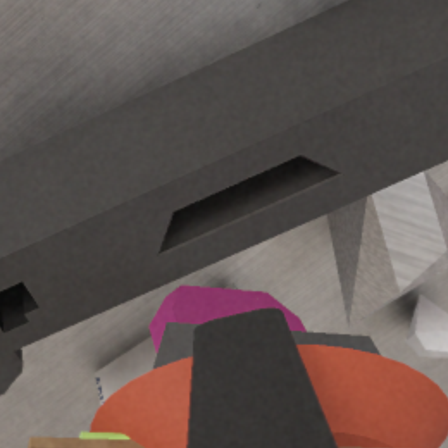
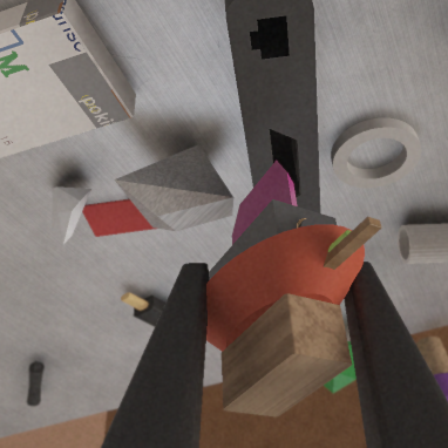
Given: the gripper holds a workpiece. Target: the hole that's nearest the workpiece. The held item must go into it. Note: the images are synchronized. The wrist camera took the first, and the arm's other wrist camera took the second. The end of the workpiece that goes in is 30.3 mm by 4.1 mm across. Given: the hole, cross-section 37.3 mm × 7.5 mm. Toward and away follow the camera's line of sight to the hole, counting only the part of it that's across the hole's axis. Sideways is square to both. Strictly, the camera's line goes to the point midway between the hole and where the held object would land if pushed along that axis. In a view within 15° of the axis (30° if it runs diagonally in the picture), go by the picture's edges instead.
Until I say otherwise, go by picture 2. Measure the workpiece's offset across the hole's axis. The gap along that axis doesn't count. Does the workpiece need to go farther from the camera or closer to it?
Farther from the camera, by 10.7 mm.
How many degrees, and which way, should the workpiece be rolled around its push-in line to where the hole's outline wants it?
35° counterclockwise.
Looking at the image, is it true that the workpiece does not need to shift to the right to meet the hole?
No
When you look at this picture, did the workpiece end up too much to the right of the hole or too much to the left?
left
